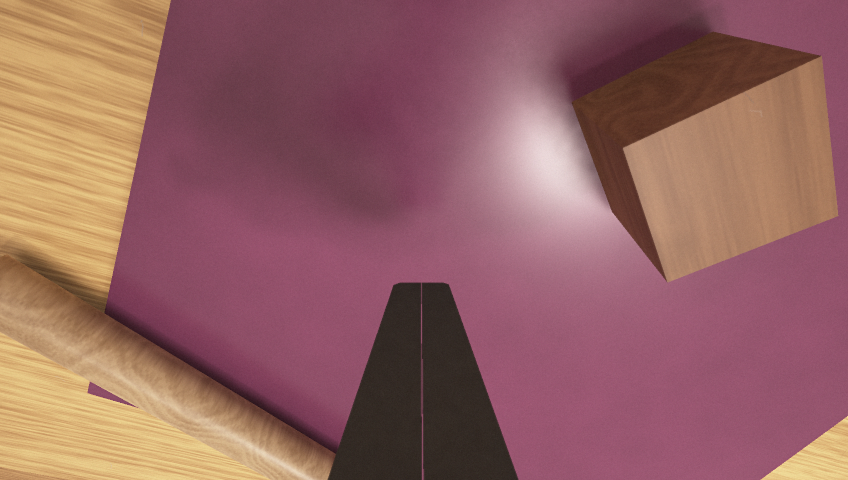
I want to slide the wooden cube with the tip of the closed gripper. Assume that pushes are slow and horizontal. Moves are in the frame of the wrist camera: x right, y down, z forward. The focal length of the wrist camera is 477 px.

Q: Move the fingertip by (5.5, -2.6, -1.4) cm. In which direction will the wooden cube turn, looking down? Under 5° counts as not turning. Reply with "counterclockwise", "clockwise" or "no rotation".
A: no rotation
